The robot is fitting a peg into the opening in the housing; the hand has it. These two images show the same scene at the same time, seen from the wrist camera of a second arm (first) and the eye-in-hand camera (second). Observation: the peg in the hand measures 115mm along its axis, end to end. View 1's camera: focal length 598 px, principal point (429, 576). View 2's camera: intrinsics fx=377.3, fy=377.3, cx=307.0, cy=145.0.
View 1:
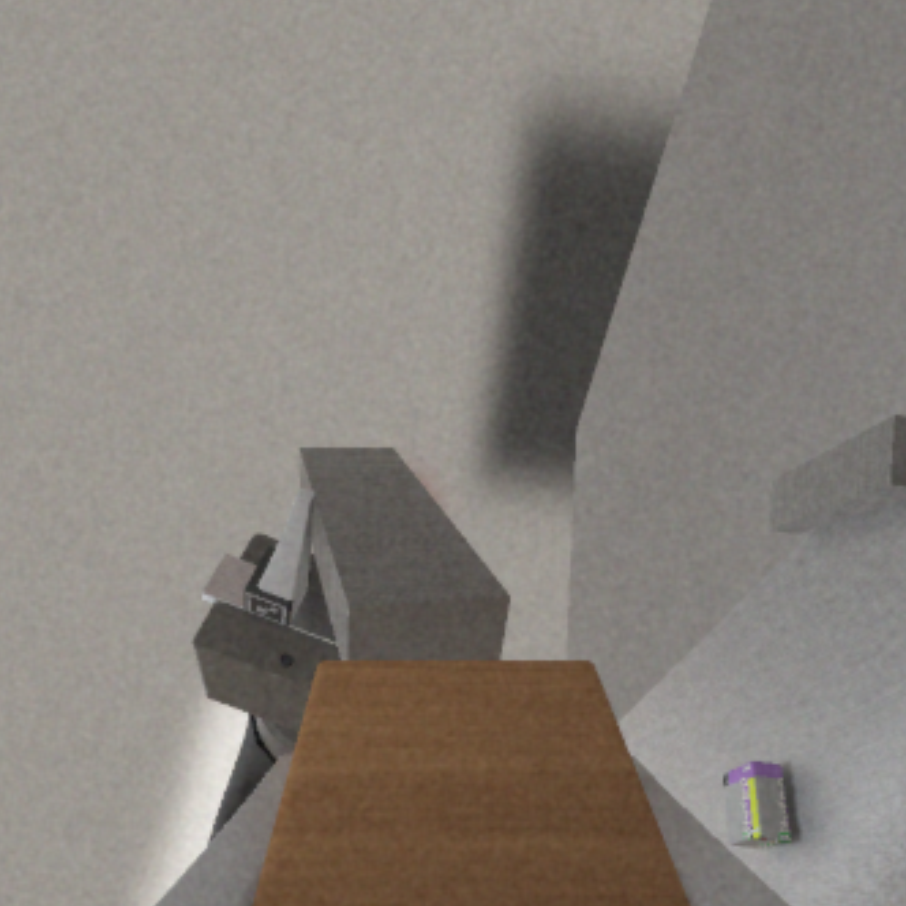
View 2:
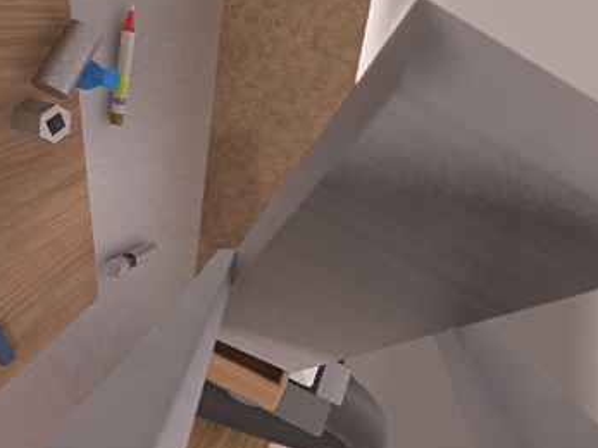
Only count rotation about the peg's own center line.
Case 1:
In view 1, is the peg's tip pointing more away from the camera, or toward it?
toward

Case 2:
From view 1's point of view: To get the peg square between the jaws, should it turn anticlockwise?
no
